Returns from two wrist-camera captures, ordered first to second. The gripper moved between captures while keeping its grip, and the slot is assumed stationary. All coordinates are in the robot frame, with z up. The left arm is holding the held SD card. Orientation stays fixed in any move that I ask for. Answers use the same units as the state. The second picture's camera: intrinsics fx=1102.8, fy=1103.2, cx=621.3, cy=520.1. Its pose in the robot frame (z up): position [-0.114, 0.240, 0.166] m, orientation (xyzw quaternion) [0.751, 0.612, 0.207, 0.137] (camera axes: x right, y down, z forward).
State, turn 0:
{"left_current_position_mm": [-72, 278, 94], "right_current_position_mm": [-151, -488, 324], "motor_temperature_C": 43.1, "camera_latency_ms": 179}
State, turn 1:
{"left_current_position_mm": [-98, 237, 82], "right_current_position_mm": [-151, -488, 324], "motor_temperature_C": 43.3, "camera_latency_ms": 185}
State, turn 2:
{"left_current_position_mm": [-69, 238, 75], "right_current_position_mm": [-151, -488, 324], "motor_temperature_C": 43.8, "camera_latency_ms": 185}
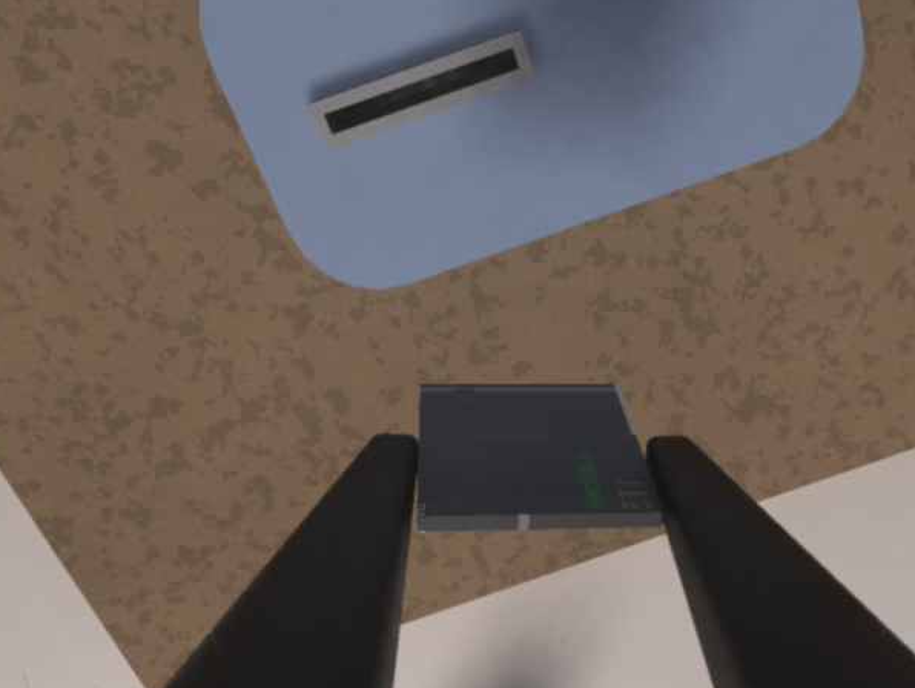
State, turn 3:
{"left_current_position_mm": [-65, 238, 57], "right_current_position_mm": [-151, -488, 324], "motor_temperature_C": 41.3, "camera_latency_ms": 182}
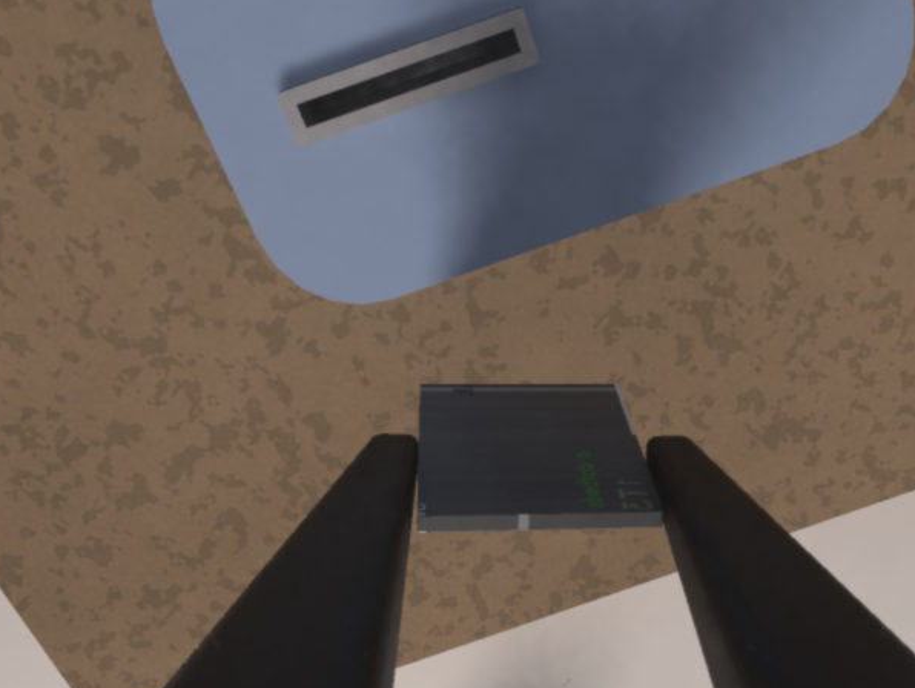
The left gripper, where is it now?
[-65, 238, 57]

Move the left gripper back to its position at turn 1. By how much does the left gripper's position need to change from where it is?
[-33, -1, 25]

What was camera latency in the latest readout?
182 ms
